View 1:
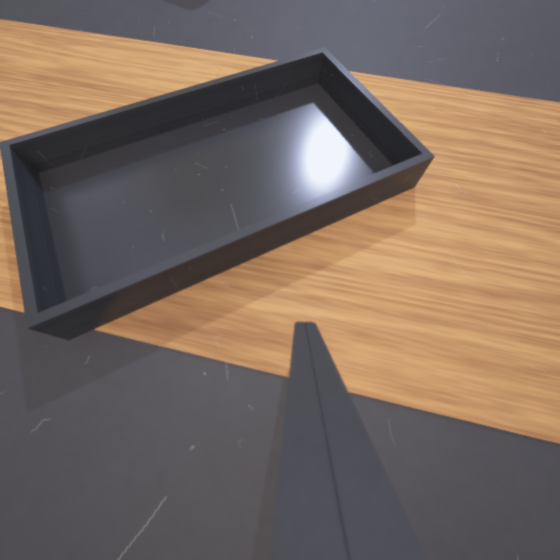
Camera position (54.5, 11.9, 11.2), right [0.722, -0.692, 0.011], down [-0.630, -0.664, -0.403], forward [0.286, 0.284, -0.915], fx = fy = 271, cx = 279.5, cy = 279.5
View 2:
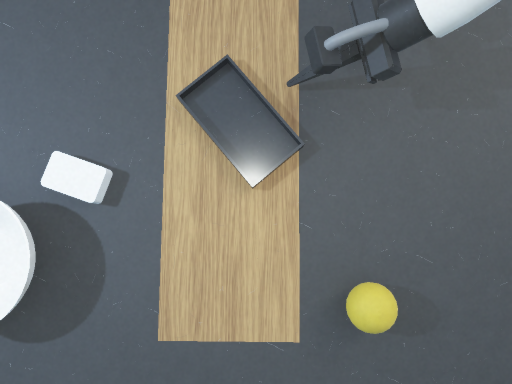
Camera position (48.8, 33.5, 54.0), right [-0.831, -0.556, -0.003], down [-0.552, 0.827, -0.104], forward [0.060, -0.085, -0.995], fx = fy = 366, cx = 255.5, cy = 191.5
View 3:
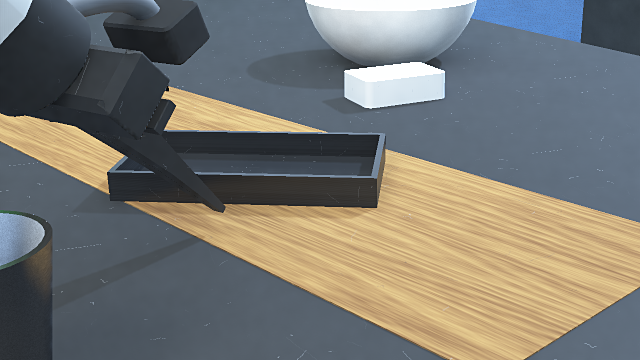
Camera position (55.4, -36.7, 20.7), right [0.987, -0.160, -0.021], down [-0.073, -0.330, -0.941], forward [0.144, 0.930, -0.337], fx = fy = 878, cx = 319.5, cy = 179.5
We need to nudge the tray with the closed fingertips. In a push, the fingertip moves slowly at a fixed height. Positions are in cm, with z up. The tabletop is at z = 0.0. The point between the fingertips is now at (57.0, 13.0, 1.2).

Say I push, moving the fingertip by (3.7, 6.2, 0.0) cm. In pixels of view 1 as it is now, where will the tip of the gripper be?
(264, 179)

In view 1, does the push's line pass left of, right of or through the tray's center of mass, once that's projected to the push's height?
Right of it

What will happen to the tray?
It slides, and turns counterclockwise by about 10° (seen from above).

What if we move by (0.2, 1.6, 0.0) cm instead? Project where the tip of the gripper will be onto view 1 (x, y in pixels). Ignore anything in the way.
(278, 293)

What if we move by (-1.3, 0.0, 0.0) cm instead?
(279, 349)

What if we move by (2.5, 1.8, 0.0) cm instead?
(314, 254)

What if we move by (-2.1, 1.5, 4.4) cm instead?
(207, 293)
